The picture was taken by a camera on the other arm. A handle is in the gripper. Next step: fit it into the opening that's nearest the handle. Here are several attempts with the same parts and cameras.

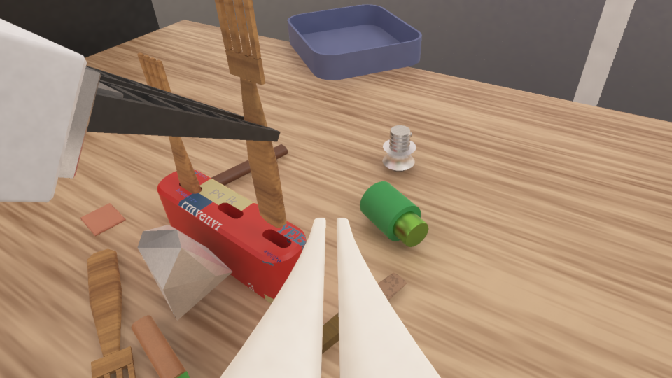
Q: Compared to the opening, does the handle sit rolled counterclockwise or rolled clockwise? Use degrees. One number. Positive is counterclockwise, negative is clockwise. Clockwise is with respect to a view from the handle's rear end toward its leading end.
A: 0
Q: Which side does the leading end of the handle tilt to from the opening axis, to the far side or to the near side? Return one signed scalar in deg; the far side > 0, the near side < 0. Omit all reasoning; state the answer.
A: 0
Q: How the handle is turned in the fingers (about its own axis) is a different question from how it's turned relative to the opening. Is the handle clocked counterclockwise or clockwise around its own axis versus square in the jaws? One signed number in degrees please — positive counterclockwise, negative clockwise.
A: 0
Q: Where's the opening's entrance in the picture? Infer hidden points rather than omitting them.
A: (276, 238)
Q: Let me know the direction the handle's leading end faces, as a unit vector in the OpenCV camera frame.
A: [0.04, 0.77, 0.63]
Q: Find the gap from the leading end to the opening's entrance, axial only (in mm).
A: 11.0 mm

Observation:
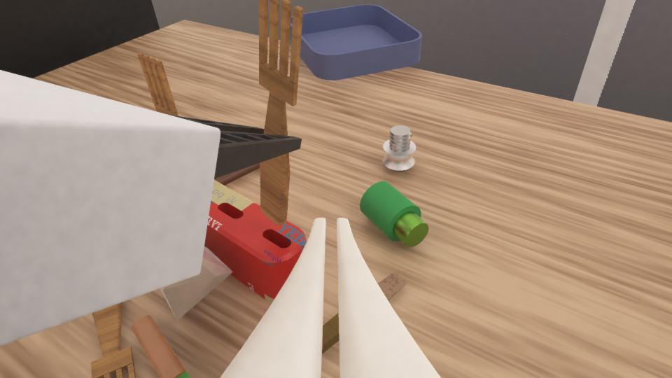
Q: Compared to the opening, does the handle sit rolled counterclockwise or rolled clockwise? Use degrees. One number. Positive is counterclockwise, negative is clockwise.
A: -1
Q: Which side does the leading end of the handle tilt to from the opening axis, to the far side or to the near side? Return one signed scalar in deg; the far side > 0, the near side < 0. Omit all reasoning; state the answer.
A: 11
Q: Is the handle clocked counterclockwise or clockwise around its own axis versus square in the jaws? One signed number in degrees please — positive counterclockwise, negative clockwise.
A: -12
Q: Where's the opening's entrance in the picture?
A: (276, 238)
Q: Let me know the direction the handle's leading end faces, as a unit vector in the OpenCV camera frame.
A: [-0.13, 0.66, 0.74]
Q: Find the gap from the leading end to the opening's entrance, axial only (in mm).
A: 9.3 mm
